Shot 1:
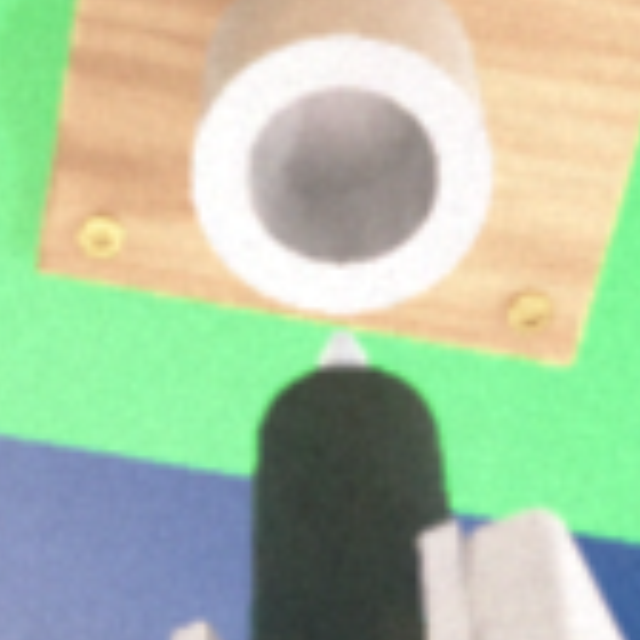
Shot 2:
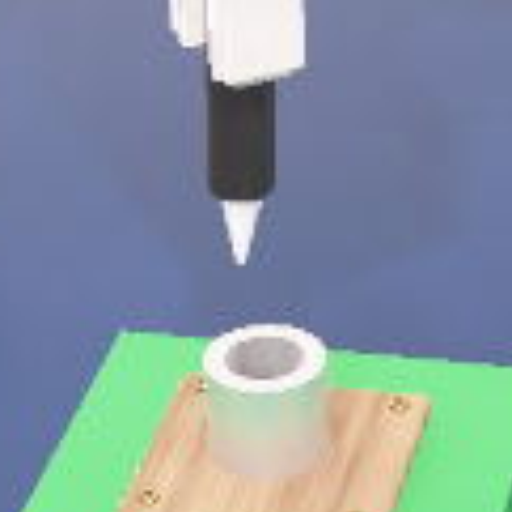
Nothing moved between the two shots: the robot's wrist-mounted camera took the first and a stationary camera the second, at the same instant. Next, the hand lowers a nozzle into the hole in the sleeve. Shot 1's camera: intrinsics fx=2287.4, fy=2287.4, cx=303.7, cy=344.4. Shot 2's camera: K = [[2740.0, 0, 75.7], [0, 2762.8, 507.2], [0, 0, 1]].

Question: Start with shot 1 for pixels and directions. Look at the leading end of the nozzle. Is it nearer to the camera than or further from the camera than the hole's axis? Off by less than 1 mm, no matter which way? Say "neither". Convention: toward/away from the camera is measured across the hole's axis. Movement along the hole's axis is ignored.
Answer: Further

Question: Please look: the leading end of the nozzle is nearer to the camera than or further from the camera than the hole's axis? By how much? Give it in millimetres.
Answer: 3.5 mm further

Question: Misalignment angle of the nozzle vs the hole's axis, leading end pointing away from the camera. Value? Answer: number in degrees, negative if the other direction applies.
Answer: 2.6

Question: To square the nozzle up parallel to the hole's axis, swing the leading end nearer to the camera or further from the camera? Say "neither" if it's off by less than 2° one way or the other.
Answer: Nearer
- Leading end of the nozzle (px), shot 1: (341, 340)
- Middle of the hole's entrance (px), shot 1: (342, 178)
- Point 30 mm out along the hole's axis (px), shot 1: (349, 355)
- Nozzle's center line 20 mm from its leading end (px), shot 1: (349, 472)
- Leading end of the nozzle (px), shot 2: (241, 261)
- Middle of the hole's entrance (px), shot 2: (264, 357)
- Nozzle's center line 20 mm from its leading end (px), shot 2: (241, 167)
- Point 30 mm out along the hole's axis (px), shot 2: (257, 221)
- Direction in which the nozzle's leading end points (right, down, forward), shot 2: [0.04, 0.81, 0.58]
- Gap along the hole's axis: 21.2 mm
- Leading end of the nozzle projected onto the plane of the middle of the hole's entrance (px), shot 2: (246, 357)
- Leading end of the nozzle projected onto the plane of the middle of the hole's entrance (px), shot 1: (337, 217)
